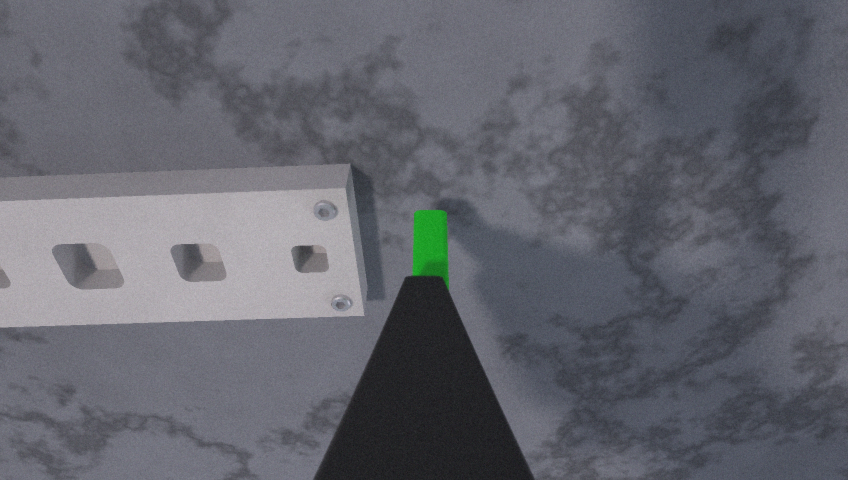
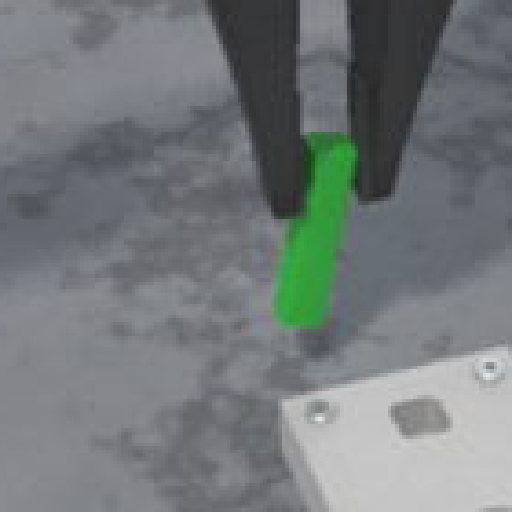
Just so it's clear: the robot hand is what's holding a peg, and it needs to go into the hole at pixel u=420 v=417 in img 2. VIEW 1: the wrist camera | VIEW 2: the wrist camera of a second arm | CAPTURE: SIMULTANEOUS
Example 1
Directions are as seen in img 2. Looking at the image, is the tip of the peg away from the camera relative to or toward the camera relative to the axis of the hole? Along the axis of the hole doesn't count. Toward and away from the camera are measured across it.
Away
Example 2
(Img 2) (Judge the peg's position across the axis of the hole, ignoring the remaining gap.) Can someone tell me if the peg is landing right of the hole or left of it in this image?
It's landing left of it.
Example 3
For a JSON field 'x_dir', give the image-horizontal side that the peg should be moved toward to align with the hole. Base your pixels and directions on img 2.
right
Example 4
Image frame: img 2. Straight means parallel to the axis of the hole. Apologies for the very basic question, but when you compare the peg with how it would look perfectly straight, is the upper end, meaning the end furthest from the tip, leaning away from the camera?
Yes
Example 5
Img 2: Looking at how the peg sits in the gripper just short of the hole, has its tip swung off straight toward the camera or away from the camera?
Its tip has swung 3° toward the camera.
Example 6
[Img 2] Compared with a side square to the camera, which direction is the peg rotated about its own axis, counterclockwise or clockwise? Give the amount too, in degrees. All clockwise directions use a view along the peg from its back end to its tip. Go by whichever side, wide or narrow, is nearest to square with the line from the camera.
Counterclockwise, 23°
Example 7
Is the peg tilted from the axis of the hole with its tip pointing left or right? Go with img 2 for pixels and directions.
Left
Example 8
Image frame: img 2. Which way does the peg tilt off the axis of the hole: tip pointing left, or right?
Left
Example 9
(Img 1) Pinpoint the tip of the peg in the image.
(430, 221)
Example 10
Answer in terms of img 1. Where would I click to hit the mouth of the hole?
(310, 259)
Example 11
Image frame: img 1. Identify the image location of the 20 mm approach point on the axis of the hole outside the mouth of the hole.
(295, 316)
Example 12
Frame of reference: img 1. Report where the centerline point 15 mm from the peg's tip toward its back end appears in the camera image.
(430, 271)
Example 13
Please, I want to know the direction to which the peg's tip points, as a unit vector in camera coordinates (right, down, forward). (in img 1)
[0.01, -0.74, 0.67]
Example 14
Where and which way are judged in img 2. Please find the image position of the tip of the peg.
(297, 313)
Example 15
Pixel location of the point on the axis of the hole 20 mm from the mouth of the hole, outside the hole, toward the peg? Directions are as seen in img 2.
(421, 321)
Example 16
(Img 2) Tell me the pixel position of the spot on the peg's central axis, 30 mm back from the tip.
(326, 169)
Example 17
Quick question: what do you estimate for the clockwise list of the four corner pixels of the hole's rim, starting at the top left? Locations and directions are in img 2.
(385, 405), (435, 393), (456, 428), (404, 441)
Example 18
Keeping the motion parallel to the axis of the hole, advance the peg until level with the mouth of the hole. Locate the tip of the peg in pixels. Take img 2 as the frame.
(298, 317)
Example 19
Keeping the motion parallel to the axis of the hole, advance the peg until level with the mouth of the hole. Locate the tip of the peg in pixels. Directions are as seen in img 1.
(430, 219)
